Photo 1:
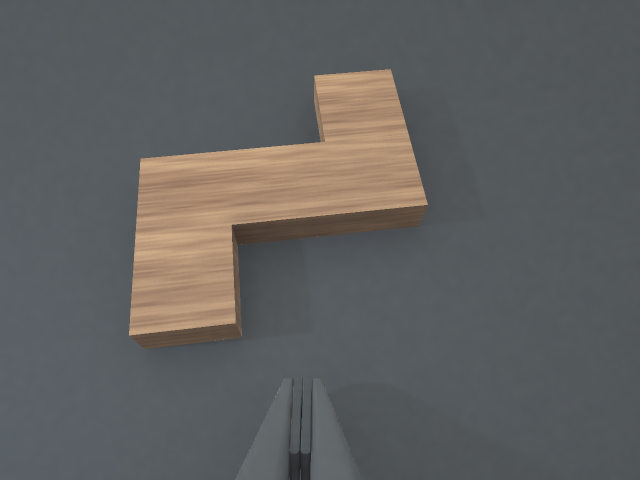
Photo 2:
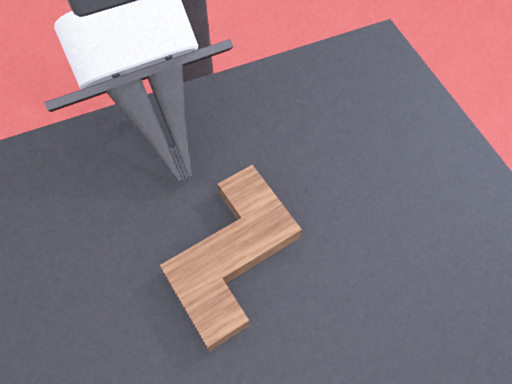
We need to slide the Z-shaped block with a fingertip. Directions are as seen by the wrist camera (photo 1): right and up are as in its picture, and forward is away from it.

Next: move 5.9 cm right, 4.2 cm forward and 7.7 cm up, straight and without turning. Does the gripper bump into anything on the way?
Yes

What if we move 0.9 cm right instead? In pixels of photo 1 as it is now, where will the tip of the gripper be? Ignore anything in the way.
[337, 389]
